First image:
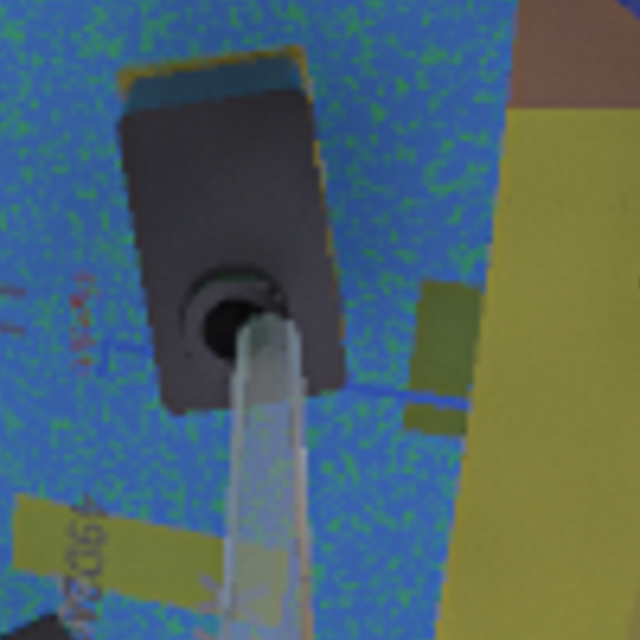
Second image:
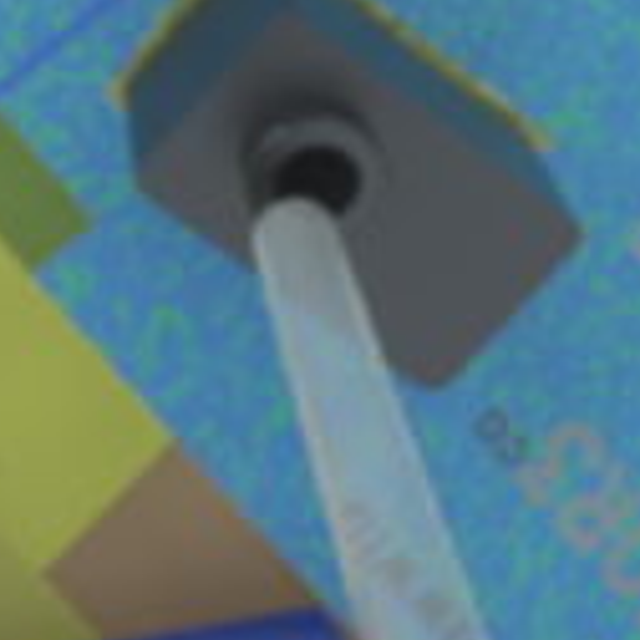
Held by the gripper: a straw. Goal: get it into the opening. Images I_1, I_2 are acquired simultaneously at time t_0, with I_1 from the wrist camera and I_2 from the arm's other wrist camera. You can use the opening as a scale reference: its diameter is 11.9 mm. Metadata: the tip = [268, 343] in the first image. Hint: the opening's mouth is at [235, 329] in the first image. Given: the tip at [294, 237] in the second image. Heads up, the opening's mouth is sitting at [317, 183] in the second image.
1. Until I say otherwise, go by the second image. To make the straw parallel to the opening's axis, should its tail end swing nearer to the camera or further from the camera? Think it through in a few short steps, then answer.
Tip at [294, 237]
50 mm back along its center line: [351, 417]
If it were straight, that would be at [348, 429]
The difference has a component of 10.6 px nearer to the camera
At about 7.49 px/mm, that's 10.6 / 7.49 = 1.4 mm
Its tail end leans asin(1.4 / 50) = 2° that way, so its tip points further from the camera
So: further

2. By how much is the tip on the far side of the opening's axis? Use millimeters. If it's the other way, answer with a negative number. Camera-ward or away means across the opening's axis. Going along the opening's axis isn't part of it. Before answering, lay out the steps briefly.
The second image: tip at [294, 237], opening at [317, 183]
The first image: tip at [268, 343], opening at [235, 329]
Let g be the gap along the axis, d the offset away from the second image's camera, and s the offset to the right in the second image
s ≈ -4.9 mm
In the second image it looks 5.9 mm out along the axis: 0.44 g + 0.9 d + 0.02 s = 5.9
In the first image it looks 2.6 mm out along the axis: 0.33 g - 0.84 d - 0.44 s = 2.6
Solving: g = 8.2 mm, d = 2.7 mm
So: +2.7
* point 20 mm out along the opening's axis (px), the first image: [236, 369]
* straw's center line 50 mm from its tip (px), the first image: [268, 464]
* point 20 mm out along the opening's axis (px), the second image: [338, 248]
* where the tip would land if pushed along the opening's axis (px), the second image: [287, 210]
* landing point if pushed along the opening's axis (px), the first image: [267, 328]

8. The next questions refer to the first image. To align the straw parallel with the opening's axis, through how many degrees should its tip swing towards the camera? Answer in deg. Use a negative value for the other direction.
-1

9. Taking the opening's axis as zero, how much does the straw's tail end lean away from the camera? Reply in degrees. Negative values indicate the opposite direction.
+1
